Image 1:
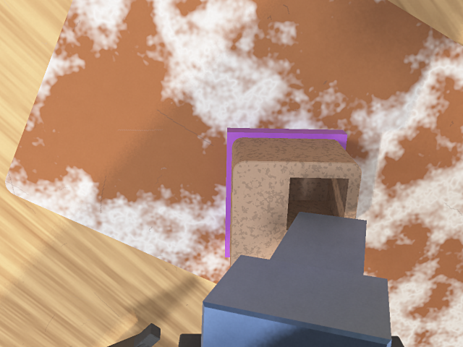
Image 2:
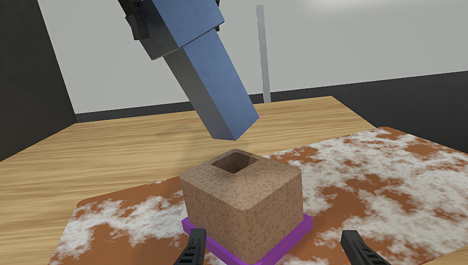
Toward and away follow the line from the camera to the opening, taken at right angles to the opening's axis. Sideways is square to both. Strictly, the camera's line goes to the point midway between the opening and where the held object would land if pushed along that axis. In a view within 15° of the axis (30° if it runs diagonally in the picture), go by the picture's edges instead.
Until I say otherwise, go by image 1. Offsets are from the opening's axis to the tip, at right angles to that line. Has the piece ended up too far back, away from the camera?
Yes

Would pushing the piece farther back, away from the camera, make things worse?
Yes

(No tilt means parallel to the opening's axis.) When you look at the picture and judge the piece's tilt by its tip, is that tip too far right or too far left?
The tip is too far right.

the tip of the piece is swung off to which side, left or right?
right

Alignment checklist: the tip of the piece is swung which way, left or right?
right

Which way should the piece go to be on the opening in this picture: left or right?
right

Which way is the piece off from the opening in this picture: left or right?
left

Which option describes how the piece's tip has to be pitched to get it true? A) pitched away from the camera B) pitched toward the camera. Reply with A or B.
B
